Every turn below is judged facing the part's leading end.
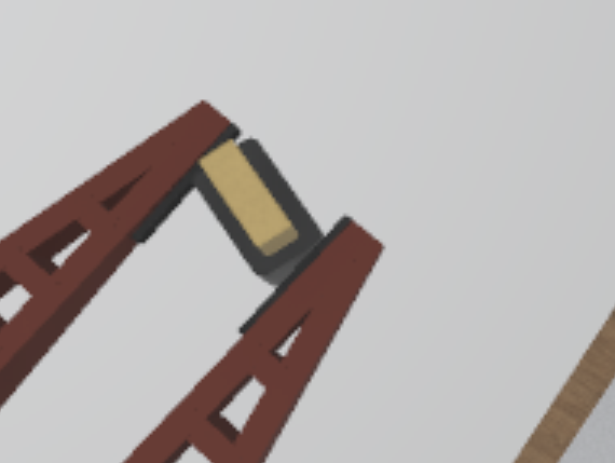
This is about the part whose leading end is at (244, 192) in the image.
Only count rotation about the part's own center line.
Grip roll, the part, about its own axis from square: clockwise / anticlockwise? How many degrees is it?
15° clockwise

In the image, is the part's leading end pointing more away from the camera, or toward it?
Toward
